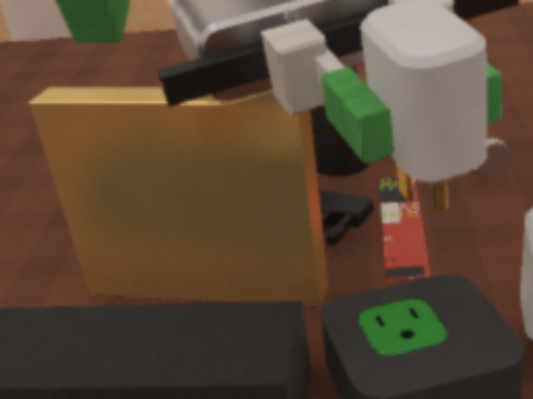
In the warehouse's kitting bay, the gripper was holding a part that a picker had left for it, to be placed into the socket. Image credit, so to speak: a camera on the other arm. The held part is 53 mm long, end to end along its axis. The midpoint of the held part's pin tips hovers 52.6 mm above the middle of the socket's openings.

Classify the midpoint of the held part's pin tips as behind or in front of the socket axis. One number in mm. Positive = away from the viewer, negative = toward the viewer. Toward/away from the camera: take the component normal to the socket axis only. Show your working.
Tip at [432, 197], socket at [401, 325]
Gap along the axis ≈ 52.6 mm
Pushed straight in, it lands at [433, 337]
Its miss has a component of 13.1 px toward the viewer
Scale that way ≈ 1.72 px/mm
Offset = 13.1 / 1.72 = 7.6 mm
So: -7.6

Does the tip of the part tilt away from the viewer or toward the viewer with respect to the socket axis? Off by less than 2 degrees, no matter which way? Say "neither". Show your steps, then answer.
Tip at [432, 197]
50 mm back along its center line: [421, 36]
If it were straight, that would be at [429, 26]
The difference has a component of 7.5 px toward the viewer
At about 1.12 px/mm, that's 7.5 / 1.12 = 6.7 mm
Its rear end leans asin(6.7 / 50) = 8° that way, so its tip points away from the viewer
So: away

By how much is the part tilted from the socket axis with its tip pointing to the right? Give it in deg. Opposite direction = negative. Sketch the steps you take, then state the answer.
Tip at [432, 197]
50 mm back along its center line: [421, 36]
If it were straight, that would be at [429, 26]
The difference has a component of 9.2 px to the left
At about 3.84 px/mm, that's 9.2 / 3.84 = 2.4 mm
Its rear end leans asin(2.4 / 50) = 3° that way, so its tip points to the right
So: 3
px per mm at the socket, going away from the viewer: 1.7
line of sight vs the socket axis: 54 degrees
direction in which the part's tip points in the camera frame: [0.12, 0.72, 0.69]
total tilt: 8 degrees
